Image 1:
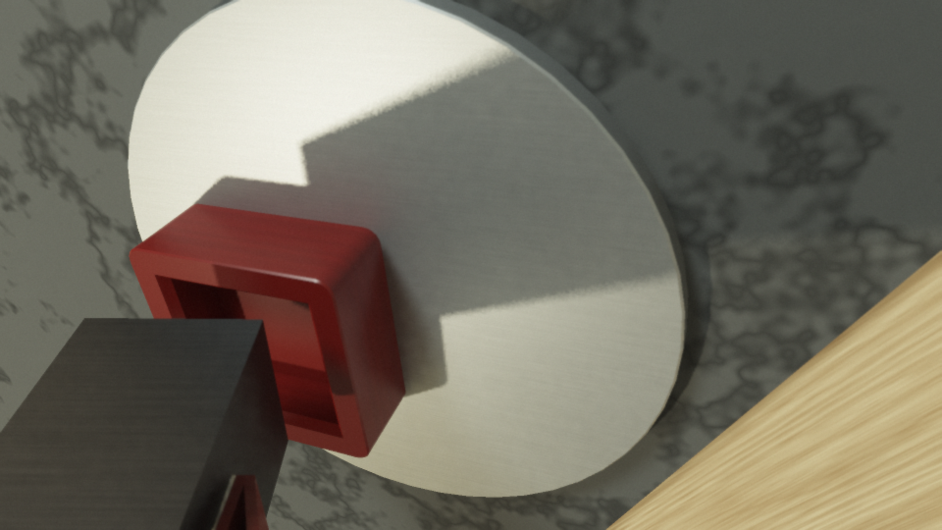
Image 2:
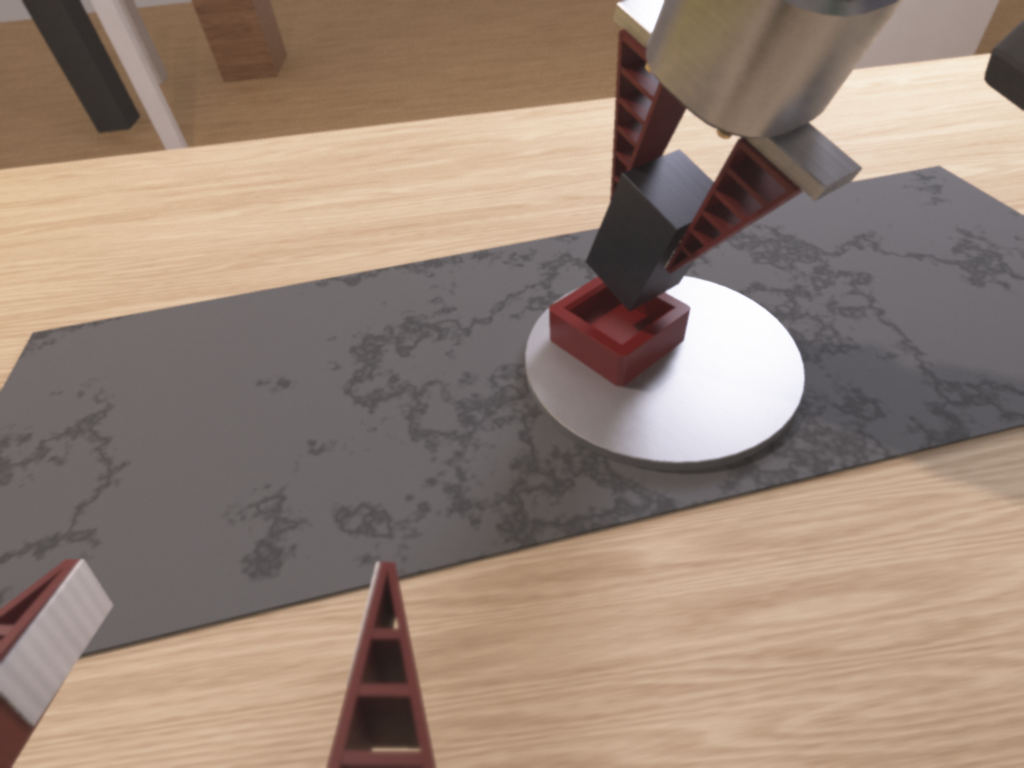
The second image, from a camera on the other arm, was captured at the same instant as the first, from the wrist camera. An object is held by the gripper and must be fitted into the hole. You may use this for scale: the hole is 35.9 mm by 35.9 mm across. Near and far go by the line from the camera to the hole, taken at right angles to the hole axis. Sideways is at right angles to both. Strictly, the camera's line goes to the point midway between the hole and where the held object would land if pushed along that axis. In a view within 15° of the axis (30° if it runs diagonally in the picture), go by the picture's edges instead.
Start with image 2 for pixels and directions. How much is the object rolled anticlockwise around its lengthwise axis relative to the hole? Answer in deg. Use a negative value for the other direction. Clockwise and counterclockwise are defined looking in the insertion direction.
-4
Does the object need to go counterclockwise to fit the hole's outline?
Yes
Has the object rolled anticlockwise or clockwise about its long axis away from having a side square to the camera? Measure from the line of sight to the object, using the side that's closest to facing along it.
Clockwise
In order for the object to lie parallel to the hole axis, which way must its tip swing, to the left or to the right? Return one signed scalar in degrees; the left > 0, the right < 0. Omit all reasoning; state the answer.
-15
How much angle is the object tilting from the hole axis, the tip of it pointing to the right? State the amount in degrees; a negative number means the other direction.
-15
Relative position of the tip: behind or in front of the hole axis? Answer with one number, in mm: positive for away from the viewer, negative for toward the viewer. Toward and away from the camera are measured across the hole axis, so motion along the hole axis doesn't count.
6.3
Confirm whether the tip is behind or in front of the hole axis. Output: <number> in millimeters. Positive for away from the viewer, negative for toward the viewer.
6.3
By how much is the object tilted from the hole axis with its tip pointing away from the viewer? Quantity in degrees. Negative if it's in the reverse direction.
13
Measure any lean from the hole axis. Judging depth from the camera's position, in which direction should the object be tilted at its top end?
Away from the camera's position
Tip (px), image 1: (193, 382)
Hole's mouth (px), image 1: (251, 358)
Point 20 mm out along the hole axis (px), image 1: (194, 422)
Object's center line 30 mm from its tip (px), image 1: (134, 508)
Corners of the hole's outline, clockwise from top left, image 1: (164, 283), (303, 309), (334, 430), (209, 399)
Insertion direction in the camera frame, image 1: [0.35, -0.55, 0.76]
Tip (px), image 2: (632, 273)
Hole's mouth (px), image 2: (619, 307)
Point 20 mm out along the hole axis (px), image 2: (622, 274)
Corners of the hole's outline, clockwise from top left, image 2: (568, 307), (616, 277), (670, 307), (622, 341)
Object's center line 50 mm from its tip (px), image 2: (673, 196)
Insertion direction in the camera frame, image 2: [0.06, 0.69, 0.72]
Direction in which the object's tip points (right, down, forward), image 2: [-0.16, 0.46, 0.87]
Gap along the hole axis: 16.5 mm
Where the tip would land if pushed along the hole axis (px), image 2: (629, 300)
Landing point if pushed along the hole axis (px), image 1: (242, 332)
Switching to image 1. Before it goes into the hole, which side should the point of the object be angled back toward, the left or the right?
It should be angled back toward the right.
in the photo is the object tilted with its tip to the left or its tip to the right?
left
